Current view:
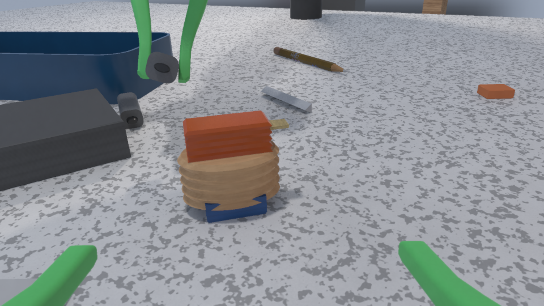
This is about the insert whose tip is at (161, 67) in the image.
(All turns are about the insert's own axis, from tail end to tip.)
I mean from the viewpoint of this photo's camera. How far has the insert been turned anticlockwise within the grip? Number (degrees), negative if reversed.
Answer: -10
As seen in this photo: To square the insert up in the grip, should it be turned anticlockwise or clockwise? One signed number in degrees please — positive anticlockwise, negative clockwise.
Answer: 10
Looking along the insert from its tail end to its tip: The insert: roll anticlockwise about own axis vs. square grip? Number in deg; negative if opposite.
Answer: 10
